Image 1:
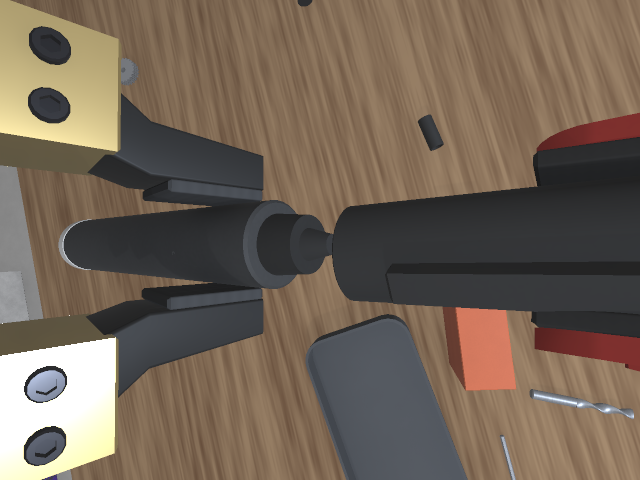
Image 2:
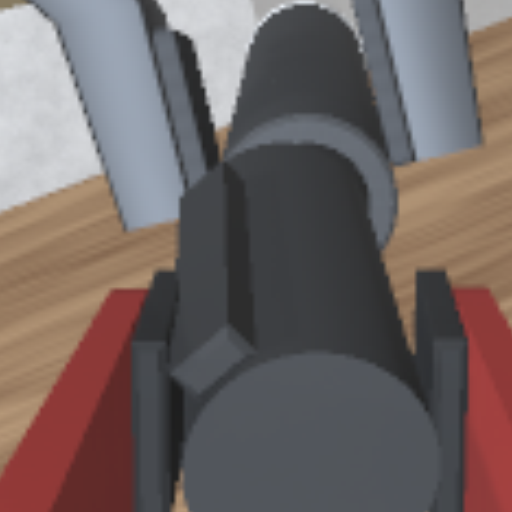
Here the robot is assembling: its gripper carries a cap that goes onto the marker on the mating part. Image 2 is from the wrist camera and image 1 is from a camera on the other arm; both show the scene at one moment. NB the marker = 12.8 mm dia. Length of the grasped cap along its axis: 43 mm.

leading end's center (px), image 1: [353, 253]
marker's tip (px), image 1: [332, 244]
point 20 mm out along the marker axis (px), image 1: [443, 244]
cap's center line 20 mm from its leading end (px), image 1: [490, 249]
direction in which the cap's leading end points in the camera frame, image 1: [-0.86, 0.04, 0.51]
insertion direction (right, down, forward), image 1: [-0.81, 0.01, 0.59]
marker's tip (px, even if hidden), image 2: [307, 241]
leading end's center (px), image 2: [280, 226]
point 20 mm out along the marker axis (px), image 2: [307, 310]
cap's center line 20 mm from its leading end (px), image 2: [292, 318]
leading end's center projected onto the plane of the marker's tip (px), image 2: [281, 207]
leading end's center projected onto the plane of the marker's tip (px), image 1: [320, 252]
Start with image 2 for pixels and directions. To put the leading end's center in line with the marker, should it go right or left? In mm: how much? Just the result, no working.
2 mm right
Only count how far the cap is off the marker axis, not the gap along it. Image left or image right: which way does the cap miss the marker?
Image left
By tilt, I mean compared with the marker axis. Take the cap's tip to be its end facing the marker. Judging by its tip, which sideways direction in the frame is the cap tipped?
Left
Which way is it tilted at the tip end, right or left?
left
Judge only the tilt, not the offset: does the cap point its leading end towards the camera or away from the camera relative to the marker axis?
towards
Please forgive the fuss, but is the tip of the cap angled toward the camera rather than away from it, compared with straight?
Yes
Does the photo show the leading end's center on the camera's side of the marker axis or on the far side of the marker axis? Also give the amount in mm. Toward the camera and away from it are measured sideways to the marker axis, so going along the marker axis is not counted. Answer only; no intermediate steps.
3 mm to the camera's side
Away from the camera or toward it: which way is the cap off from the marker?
toward
